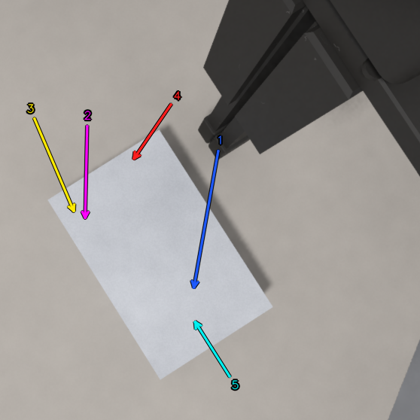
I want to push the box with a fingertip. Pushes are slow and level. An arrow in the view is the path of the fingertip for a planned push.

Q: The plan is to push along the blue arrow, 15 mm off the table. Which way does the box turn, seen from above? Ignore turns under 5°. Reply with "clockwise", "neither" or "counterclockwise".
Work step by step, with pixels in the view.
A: The push goes from [218, 150] to [193, 287].
In the view, it goes mostly down.
The center of mass is at [158, 251].
The push's line passes right of the center of mass.
Pushing down, right of the center of mass, turns it clockwise.
Answer: clockwise
